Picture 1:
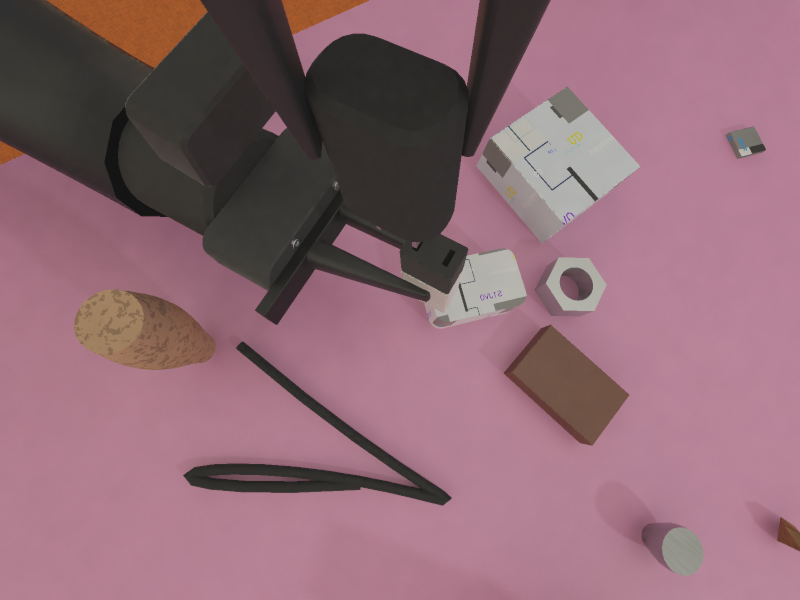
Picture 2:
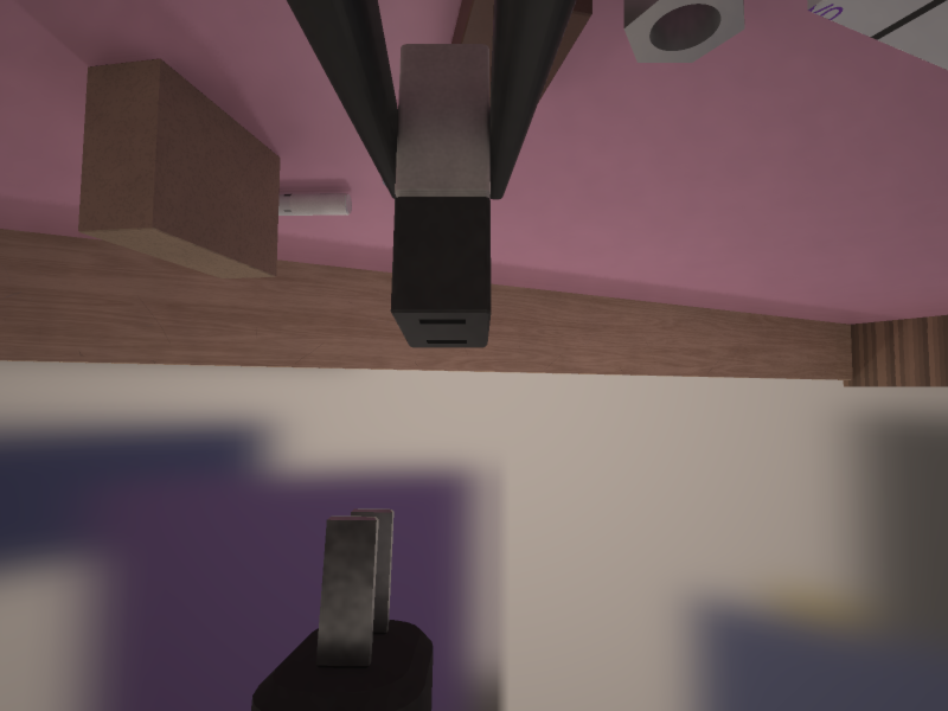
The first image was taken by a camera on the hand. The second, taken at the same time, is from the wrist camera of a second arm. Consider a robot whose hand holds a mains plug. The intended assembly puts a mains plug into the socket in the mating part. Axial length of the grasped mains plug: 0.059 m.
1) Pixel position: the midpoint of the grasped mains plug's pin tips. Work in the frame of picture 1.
[401, 230]

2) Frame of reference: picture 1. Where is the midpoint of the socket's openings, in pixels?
[433, 250]

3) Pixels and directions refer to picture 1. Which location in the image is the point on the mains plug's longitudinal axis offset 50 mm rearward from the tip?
[388, 115]

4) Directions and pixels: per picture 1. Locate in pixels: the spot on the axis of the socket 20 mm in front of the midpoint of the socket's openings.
[436, 225]

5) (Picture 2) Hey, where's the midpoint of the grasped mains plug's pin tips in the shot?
[363, 512]

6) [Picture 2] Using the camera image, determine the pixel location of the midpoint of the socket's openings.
[444, 332]

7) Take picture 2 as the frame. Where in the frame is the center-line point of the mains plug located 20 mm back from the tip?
[354, 671]

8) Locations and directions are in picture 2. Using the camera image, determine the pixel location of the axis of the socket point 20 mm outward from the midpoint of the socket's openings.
[443, 455]

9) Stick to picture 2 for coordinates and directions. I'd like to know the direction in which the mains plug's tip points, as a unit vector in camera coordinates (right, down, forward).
[0.01, -0.97, 0.23]

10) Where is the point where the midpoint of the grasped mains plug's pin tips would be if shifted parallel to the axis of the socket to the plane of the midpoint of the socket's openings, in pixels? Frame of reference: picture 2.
[372, 321]

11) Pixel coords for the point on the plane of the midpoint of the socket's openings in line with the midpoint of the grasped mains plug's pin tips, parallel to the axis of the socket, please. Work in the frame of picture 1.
[404, 265]

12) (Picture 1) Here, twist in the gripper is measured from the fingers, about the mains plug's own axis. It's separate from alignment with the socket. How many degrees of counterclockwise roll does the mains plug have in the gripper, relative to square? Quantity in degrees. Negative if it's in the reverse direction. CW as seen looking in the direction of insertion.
-30

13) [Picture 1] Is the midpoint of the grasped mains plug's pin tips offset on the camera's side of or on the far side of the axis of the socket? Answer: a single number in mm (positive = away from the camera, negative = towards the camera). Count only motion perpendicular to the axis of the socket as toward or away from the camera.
-6

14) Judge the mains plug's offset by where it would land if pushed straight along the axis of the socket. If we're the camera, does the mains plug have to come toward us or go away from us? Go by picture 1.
away from us

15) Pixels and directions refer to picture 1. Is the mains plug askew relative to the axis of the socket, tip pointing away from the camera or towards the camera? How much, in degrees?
0°

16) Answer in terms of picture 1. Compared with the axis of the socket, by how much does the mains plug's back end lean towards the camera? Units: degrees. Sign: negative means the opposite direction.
0

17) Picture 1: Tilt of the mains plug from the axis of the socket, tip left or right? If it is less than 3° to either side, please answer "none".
none

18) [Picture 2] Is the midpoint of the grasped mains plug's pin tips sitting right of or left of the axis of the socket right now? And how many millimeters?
Left, 11 mm
